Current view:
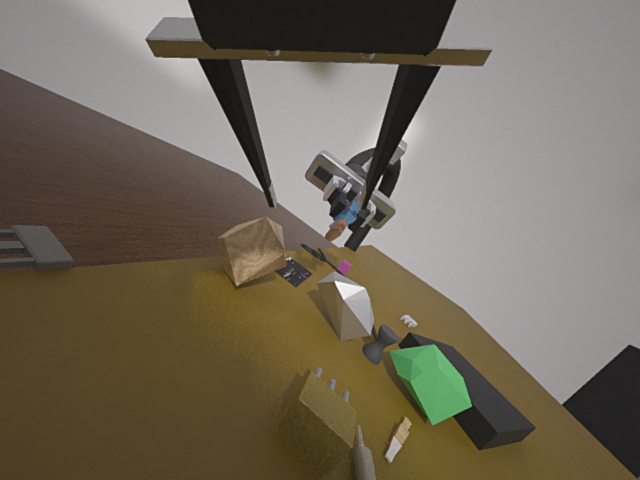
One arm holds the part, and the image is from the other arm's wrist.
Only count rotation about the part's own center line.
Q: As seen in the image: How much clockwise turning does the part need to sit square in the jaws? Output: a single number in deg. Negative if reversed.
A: -13.3
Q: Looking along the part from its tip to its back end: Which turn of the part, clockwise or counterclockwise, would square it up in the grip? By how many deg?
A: Counterclockwise, 13.3 deg
